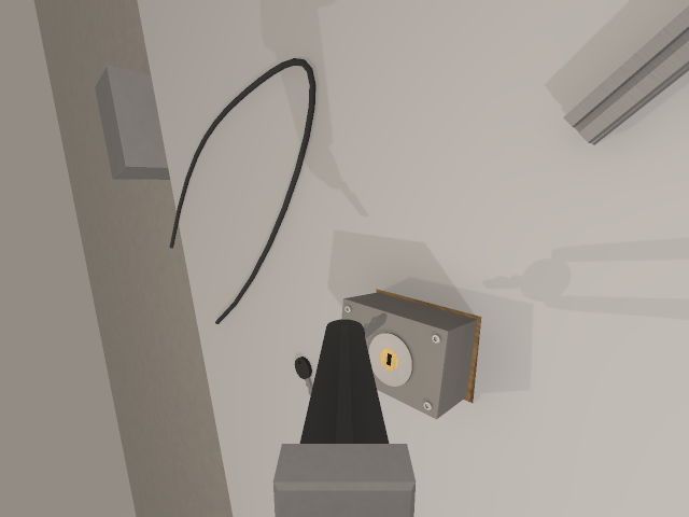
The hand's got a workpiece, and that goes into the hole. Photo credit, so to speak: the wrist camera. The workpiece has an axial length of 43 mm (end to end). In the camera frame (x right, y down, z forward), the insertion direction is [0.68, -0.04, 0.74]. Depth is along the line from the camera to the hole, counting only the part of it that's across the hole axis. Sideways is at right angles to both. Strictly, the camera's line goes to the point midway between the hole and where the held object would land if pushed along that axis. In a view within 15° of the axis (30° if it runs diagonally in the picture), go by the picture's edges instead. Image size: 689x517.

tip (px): (385, 314)
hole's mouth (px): (389, 359)
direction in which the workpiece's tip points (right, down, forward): [0.59, -0.29, 0.75]
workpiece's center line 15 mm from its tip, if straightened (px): (367, 319)
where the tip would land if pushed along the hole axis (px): (394, 312)

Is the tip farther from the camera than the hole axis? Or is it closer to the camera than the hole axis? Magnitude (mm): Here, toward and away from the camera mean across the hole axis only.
closer, 14.6 mm

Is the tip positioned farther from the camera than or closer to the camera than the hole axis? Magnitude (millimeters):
closer, 14.6 mm

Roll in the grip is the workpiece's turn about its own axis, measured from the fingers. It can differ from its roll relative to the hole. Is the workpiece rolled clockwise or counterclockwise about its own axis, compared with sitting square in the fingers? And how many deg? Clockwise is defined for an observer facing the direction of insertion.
Can't tell exactly from this view: somewhere between 7° clockwise and 22° counterclockwise. A closer look or another angle would help.

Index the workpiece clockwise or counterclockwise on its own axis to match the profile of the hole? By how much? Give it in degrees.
Hard to tell from this view: probably between 4° clockwise and 25° counterclockwise. I'd look again from closer, or from another side.

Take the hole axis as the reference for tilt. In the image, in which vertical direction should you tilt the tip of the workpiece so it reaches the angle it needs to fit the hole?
Down
